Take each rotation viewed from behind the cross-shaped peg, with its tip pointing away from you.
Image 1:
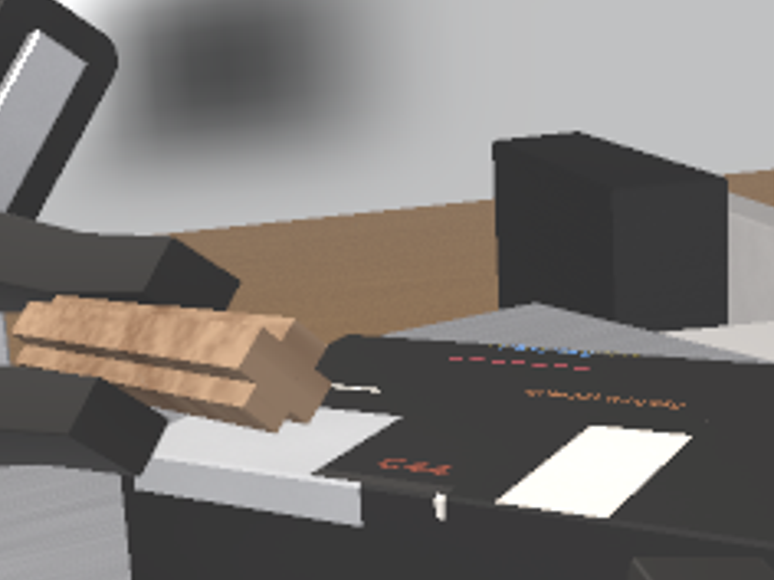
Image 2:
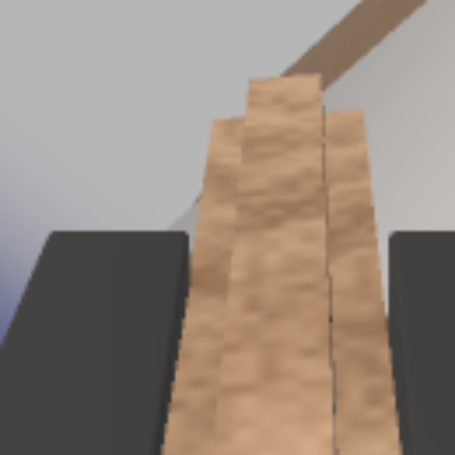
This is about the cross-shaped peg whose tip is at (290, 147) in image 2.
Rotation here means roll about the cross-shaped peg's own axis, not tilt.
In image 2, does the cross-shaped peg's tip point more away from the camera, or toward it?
away
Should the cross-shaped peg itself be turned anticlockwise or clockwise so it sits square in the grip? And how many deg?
clockwise, 4 degrees
